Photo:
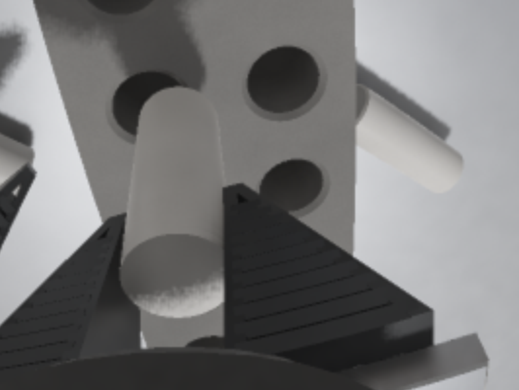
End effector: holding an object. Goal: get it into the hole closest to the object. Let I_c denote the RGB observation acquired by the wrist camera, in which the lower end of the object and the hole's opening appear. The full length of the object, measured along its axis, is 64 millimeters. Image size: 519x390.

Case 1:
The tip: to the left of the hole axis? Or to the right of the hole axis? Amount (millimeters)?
right, 8 mm
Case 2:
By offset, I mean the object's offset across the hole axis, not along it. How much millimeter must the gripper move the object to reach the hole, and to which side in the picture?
8 mm to the left
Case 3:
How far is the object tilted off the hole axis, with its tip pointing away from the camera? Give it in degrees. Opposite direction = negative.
3
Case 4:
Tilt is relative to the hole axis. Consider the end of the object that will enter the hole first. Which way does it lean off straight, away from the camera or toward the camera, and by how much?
Away from the camera, 3°
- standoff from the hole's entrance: 13 mm
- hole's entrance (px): (150, 108)
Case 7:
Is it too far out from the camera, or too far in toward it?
Too far in toward the camera, 2 mm.
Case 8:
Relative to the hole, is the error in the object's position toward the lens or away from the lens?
Toward the lens
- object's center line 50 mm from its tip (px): (177, 232)
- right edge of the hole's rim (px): (188, 103)
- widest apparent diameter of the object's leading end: 71 px
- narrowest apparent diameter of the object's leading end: 62 px
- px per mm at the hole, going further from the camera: 2.9
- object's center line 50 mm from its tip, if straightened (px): (200, 238)
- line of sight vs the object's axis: 28°
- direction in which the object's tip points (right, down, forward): [-0.05, -0.56, 0.83]
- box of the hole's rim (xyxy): [111, 74, 188, 141]
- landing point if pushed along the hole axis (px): (174, 99)
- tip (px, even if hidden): (178, 121)
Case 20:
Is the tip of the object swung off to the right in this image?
Yes.
